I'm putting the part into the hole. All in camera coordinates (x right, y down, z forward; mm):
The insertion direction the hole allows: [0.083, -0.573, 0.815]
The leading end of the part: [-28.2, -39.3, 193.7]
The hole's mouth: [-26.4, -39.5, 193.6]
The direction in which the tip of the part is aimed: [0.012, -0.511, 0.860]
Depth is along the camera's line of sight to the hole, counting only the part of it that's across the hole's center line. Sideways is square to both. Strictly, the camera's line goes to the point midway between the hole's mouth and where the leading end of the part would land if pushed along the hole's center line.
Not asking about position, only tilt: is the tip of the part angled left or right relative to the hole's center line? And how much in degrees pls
1.5 degrees left
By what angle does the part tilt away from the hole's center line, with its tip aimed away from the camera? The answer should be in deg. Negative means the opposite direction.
5.8
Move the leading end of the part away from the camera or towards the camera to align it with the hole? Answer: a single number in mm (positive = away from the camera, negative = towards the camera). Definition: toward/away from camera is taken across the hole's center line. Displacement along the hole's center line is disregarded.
-1.1
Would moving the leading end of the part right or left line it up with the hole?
right
